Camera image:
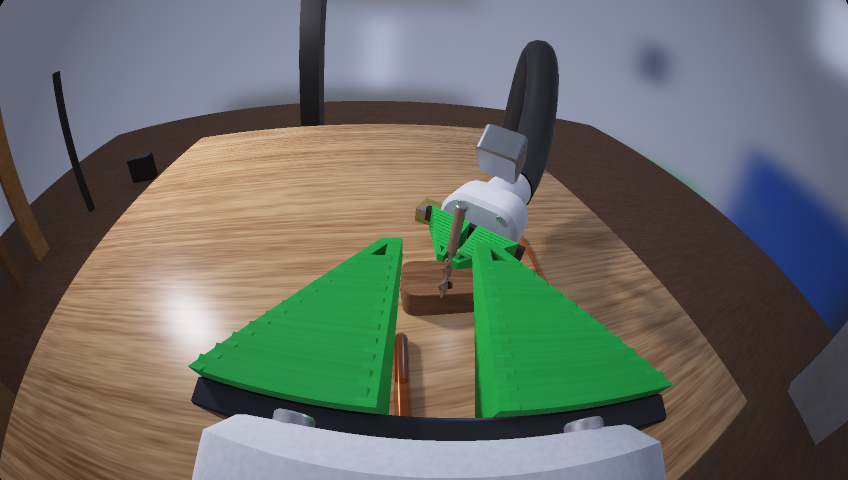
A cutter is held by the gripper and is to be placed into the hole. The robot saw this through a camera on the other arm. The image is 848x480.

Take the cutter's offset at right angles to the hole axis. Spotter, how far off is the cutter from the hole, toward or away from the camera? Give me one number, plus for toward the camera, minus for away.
+13.0 mm

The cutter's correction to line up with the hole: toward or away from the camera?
Away
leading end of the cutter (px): (441, 294)
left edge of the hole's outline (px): (442, 283)
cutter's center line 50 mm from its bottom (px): (452, 246)
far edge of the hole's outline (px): (449, 281)
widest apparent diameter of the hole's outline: 11 px
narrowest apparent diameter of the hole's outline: 8 px
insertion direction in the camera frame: [-0.10, 0.79, 0.60]
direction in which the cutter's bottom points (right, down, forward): [-0.12, 0.78, 0.61]
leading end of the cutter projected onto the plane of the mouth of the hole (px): (441, 294)
